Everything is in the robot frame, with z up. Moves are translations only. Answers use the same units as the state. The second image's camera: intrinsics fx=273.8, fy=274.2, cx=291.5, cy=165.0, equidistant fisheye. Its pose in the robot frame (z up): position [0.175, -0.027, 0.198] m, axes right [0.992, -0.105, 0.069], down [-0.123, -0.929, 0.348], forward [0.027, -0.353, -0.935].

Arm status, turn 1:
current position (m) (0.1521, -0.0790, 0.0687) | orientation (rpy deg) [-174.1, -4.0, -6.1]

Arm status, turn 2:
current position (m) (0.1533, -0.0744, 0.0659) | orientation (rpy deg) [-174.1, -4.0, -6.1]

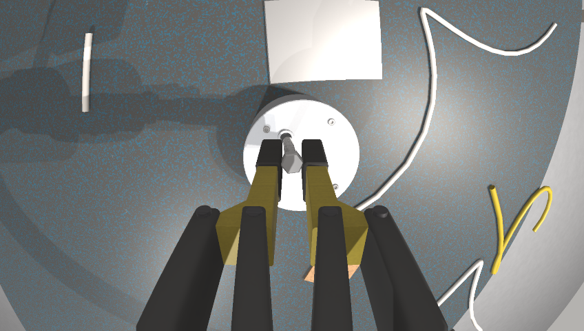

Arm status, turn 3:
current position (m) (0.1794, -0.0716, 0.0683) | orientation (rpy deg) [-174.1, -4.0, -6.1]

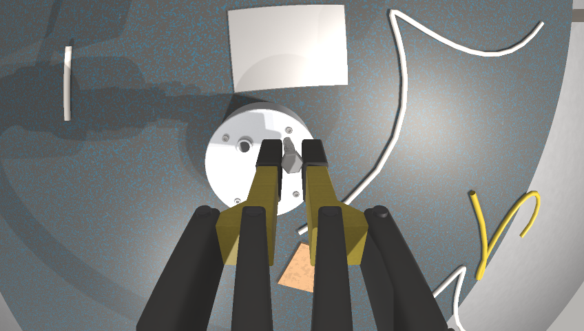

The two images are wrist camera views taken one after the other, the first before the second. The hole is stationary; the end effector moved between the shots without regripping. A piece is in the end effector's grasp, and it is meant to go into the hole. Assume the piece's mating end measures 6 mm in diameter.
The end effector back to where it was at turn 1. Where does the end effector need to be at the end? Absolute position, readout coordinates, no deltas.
(0.1521, -0.0790, 0.0687)
